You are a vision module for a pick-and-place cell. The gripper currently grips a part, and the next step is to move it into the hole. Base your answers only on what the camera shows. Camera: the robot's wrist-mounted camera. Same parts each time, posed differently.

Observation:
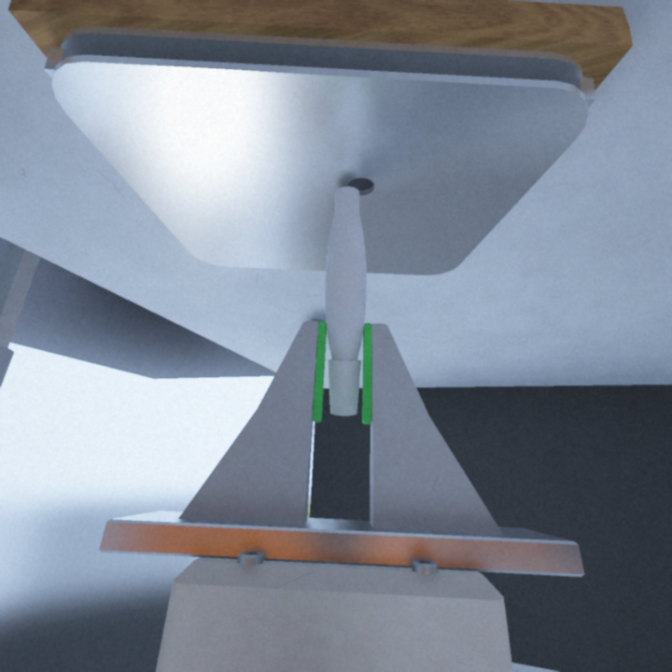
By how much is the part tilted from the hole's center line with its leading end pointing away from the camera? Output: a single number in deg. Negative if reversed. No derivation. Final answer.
-10.5
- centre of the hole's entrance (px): (361, 187)
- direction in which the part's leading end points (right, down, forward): [0.02, -1.00, 0.03]

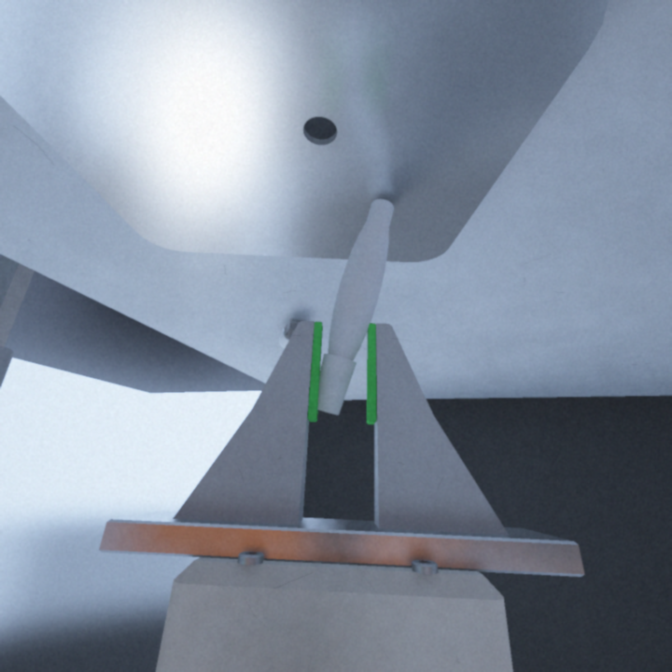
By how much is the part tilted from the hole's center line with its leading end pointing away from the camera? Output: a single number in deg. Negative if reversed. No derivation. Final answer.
-4.0
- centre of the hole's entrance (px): (320, 131)
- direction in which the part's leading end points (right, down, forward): [0.27, -0.95, 0.17]

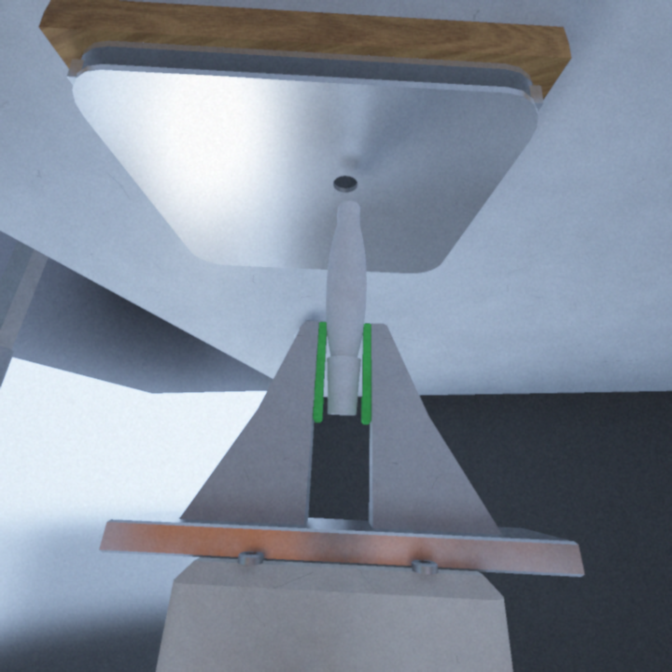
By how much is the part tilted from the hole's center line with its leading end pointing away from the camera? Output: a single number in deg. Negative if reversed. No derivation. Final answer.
0.0
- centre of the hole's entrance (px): (345, 184)
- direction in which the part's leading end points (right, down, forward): [0.04, -0.97, 0.25]

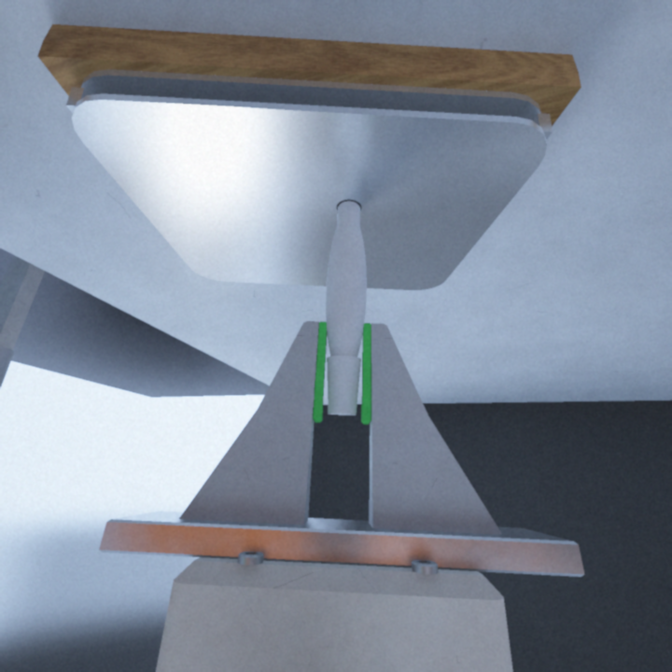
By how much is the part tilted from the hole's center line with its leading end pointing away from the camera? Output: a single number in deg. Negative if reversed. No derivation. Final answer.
0.0
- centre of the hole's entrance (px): (349, 207)
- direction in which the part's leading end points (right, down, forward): [0.04, -0.96, 0.26]

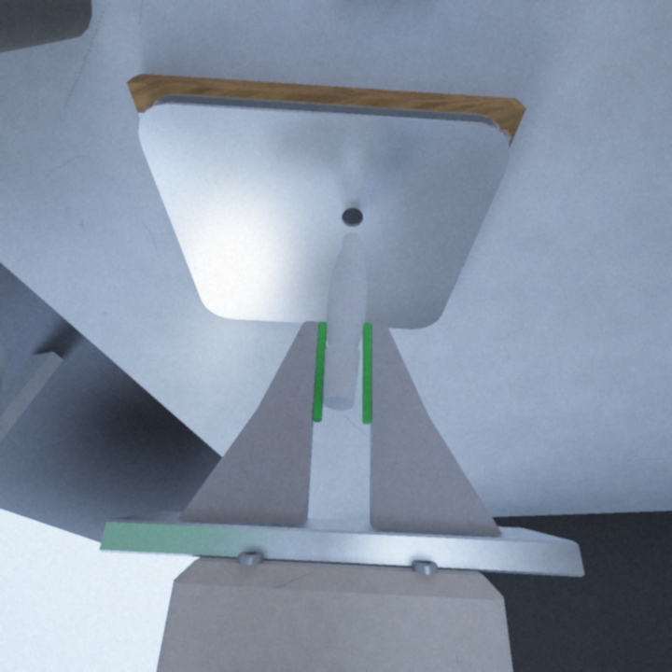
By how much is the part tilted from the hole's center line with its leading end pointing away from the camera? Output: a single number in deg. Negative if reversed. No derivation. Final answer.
0.0
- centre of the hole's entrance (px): (352, 217)
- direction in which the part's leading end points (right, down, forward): [0.08, -0.79, 0.61]

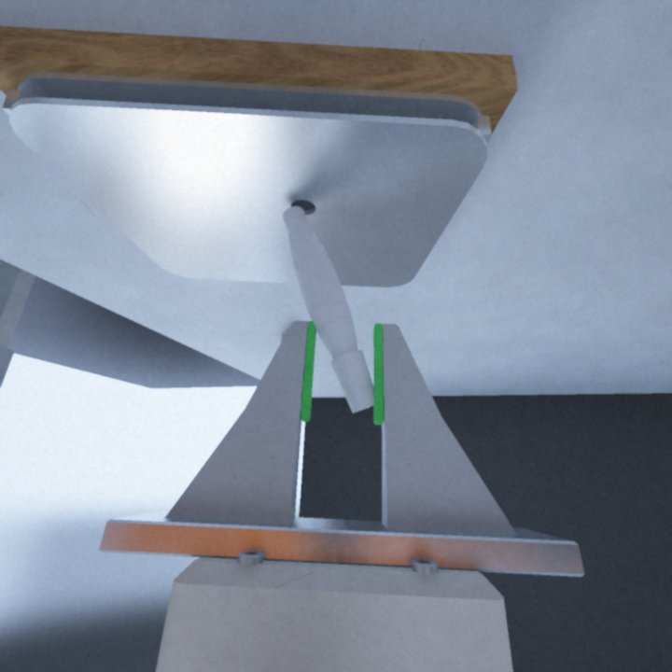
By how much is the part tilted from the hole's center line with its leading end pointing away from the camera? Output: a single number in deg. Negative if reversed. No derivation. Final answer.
4.7
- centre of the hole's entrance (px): (303, 207)
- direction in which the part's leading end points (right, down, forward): [-0.34, -0.91, 0.24]

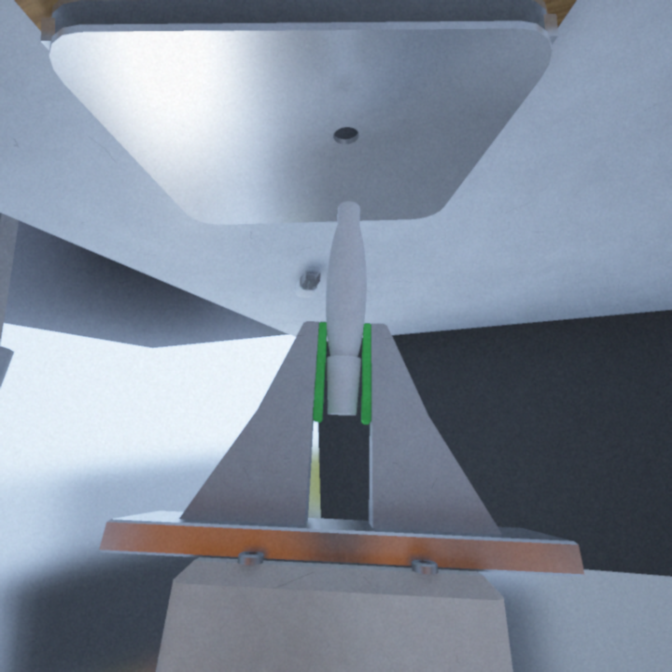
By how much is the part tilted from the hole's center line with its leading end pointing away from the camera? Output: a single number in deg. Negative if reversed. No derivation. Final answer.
10.9
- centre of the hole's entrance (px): (346, 136)
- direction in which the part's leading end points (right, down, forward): [0.04, -0.96, 0.26]

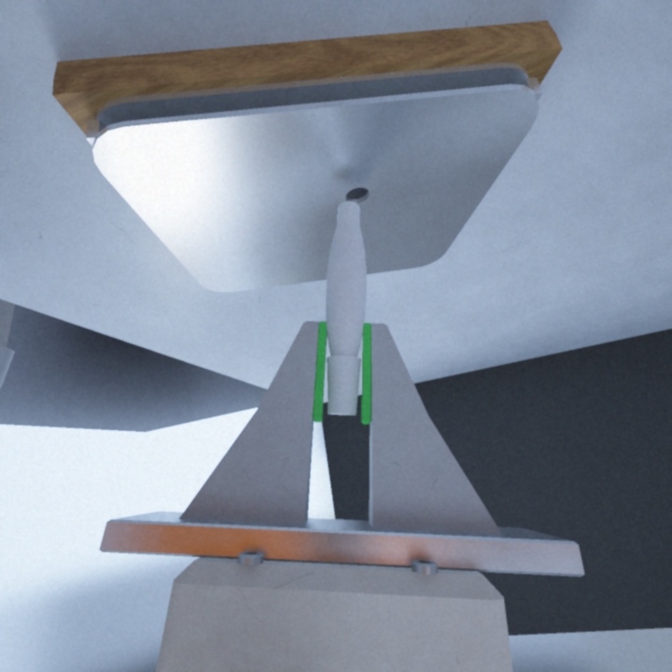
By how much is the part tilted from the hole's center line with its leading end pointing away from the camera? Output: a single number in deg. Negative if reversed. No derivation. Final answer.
2.2
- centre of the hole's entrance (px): (357, 195)
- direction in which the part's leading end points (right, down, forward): [0.04, -0.96, 0.26]
